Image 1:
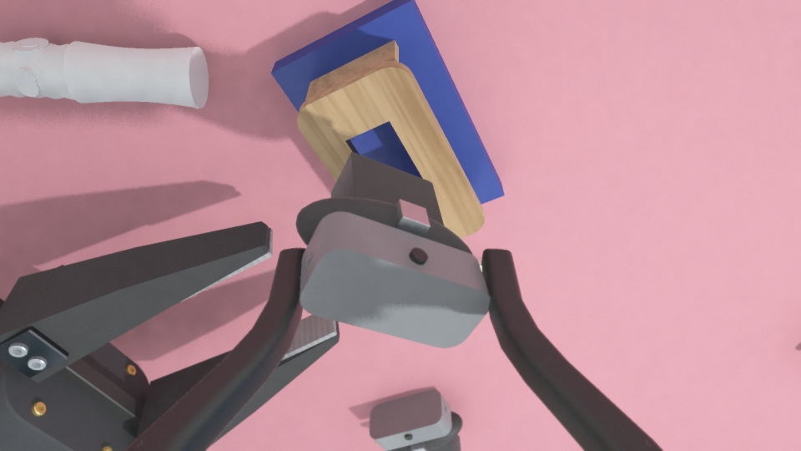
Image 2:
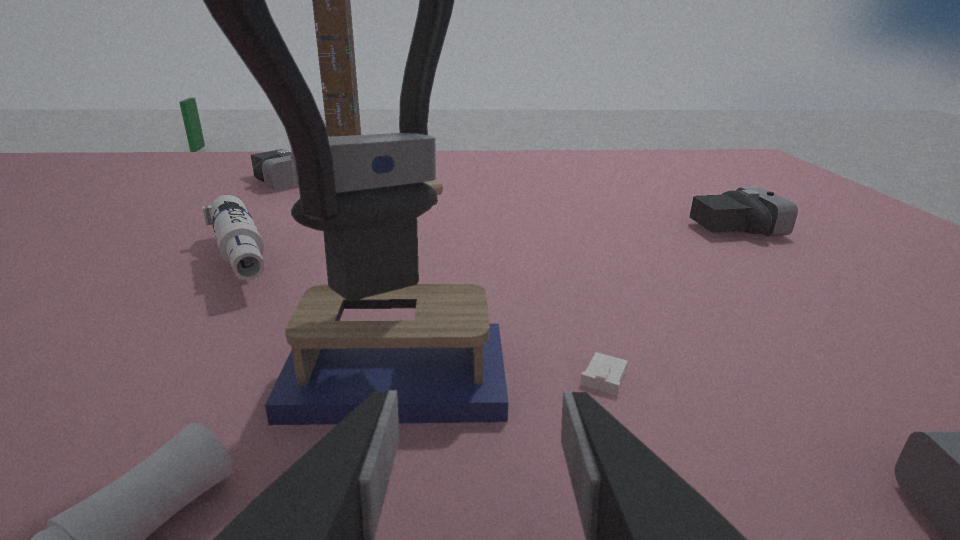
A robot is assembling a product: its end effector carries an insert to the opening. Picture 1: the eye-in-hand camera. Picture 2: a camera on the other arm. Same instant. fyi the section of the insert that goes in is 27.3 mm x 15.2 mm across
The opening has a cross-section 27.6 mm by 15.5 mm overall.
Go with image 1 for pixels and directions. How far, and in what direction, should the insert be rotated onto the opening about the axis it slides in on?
36 degrees clockwise

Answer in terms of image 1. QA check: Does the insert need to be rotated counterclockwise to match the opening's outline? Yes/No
No

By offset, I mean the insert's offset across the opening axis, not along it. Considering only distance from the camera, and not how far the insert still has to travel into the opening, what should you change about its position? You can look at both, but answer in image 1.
Move it closer to the camera

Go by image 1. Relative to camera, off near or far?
Far

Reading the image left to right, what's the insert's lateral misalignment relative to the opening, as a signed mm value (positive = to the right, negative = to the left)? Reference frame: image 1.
-1.7 mm

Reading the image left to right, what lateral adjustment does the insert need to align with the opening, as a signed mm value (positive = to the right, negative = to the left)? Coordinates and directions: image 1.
+1.7 mm

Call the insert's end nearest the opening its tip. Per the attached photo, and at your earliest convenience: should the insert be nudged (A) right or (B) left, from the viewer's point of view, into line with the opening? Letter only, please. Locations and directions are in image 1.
A

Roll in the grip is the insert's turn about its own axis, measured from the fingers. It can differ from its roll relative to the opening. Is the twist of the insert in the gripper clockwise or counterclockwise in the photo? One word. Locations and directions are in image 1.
clockwise

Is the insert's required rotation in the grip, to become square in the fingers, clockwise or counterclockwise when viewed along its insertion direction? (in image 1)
Counterclockwise

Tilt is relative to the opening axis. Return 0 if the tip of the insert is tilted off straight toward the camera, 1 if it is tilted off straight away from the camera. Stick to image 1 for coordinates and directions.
1

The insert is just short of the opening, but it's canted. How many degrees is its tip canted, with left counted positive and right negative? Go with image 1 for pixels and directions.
+6°

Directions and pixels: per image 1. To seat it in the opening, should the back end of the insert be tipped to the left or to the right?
left
